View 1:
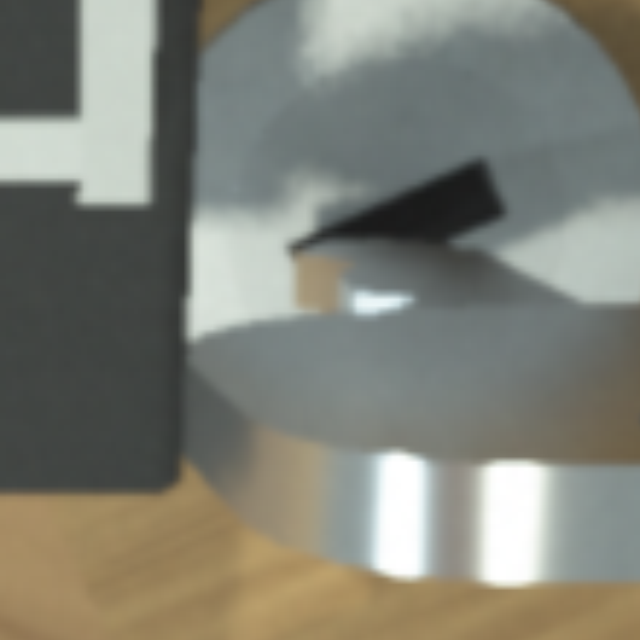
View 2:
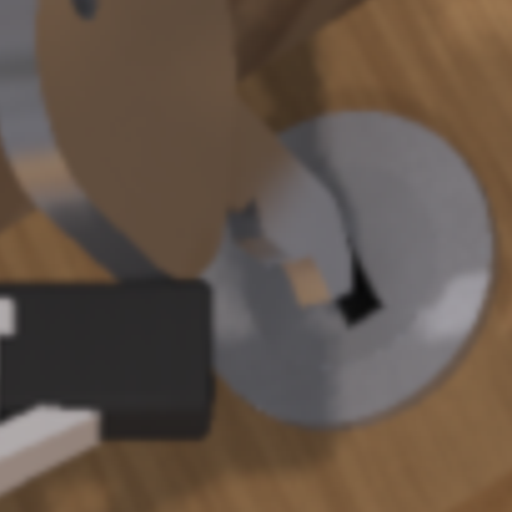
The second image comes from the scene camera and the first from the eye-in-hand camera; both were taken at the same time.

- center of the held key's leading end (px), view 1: (356, 267)
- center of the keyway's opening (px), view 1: (396, 230)
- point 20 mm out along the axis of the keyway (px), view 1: (452, 344)
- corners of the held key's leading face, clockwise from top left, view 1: (326, 241), (386, 239), (385, 293), (325, 295)
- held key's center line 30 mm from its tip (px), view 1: (581, 403)
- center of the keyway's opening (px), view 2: (339, 264)
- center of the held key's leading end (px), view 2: (335, 277)
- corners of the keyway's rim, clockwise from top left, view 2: (295, 222), (329, 200), (384, 307), (349, 329)
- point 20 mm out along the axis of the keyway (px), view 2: (234, 177)
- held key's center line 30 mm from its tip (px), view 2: (141, 78)
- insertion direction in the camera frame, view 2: [0.26, 0.41, 0.87]
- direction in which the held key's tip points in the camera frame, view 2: [0.34, 0.53, 0.78]
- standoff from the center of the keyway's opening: 0.0032 m
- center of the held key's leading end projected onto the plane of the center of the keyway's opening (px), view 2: (351, 290)
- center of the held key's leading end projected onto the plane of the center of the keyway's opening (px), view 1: (349, 250)

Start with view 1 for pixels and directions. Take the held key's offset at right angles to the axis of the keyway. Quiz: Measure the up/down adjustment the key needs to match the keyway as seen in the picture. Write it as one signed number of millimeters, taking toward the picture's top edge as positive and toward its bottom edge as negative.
+0.9 mm

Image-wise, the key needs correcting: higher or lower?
Higher

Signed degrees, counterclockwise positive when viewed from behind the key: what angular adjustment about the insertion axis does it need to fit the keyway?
+25

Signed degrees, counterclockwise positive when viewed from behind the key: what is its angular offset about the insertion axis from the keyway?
-25

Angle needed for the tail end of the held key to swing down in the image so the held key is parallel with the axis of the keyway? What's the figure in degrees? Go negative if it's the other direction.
+4

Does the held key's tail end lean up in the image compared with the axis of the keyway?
yes

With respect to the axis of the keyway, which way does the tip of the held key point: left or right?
left
